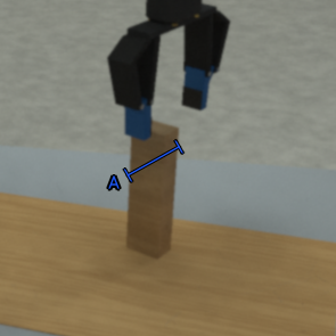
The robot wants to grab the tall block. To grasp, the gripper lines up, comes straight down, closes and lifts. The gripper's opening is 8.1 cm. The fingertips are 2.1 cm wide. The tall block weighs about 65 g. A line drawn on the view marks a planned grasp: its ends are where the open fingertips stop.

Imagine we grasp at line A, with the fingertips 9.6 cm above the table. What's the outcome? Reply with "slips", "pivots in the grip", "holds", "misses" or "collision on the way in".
holds
